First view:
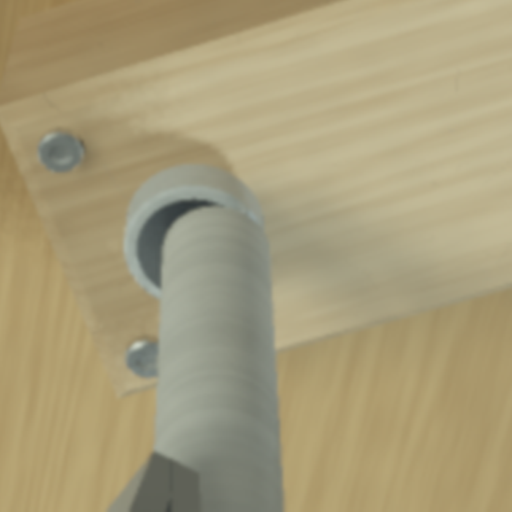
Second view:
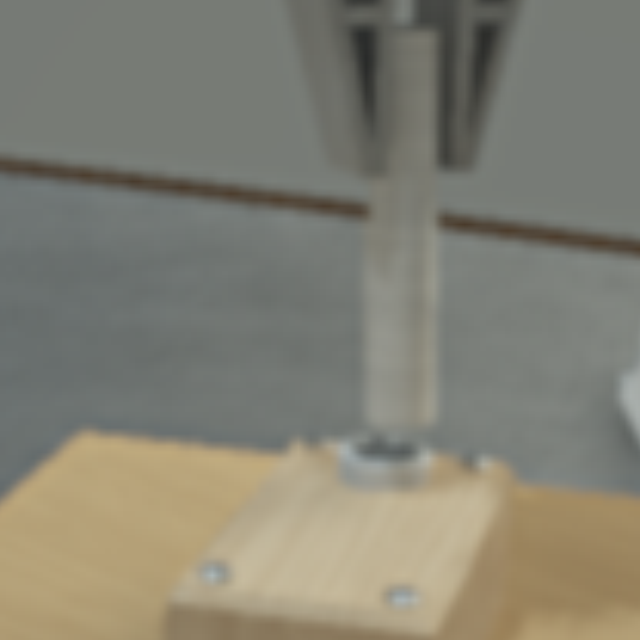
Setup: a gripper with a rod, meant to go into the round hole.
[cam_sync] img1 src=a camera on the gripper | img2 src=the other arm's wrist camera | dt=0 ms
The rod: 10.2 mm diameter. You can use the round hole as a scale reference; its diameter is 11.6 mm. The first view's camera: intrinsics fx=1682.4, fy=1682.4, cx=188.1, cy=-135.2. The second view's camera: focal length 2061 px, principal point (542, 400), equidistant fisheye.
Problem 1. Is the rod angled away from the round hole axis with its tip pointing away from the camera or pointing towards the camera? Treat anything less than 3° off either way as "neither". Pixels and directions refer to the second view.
neither
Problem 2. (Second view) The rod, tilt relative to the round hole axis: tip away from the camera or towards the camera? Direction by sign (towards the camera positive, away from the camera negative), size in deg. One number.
0
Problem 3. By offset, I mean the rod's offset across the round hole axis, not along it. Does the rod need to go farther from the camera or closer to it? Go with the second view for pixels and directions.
Farther from the camera, by 3.8 mm.
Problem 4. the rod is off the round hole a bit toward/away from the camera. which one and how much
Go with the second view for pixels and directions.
toward, 3.8 mm
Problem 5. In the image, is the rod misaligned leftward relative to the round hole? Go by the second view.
No
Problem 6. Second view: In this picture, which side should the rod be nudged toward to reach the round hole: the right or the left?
It should be nudged toward the left.
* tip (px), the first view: (216, 252)
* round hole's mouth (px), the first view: (194, 249)
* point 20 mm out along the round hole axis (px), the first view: (189, 372)
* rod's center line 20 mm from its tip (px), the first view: (217, 389)
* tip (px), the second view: (399, 419)
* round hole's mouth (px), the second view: (384, 449)
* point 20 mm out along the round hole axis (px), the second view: (391, 324)
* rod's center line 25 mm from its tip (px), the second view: (401, 257)
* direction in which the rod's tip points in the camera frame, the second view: [-0.03, 0.96, 0.29]
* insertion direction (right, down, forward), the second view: [-0.07, 0.95, 0.29]
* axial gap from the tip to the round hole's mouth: 6.3 mm
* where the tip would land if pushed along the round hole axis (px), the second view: (397, 458)
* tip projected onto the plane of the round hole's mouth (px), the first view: (217, 217)
